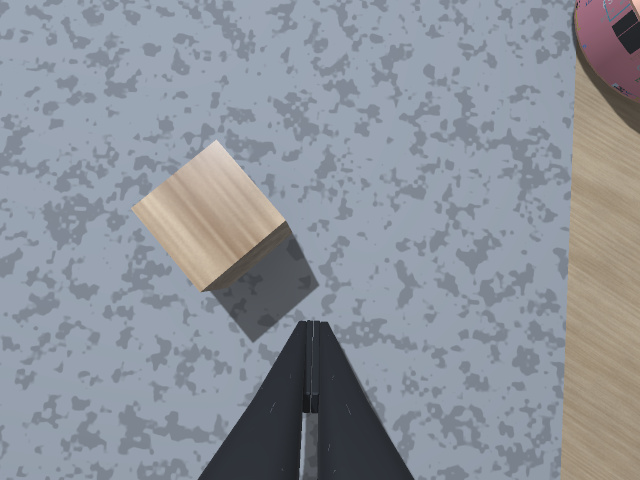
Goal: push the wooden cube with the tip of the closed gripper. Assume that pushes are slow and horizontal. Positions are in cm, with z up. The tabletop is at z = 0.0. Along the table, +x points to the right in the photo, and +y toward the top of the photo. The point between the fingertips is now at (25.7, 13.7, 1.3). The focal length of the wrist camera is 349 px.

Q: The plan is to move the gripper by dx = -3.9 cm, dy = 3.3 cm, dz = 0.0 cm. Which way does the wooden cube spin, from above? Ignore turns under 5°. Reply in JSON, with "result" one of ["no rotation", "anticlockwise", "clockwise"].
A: {"result": "clockwise"}
